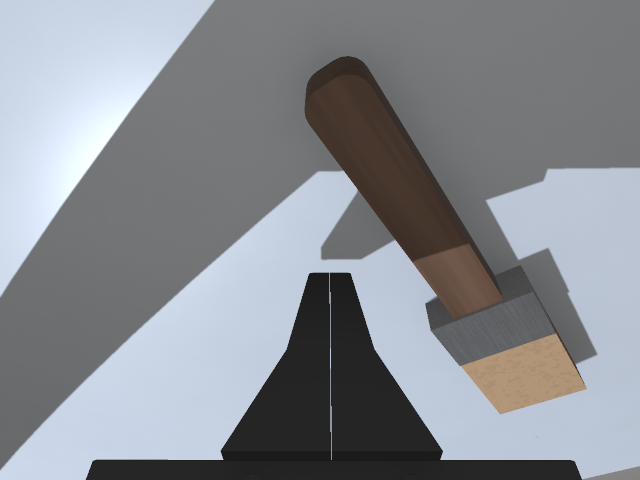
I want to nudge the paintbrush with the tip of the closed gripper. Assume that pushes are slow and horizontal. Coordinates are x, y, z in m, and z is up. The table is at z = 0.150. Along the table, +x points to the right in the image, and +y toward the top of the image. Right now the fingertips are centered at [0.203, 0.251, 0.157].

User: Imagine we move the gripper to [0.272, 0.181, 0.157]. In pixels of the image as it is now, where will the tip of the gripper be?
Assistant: [485, 391]

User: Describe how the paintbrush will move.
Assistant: It slides along with almost no turn.

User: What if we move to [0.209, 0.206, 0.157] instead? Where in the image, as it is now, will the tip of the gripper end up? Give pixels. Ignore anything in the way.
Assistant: [344, 355]

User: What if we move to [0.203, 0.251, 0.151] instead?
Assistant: [331, 265]

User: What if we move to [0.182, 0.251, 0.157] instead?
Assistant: [268, 276]
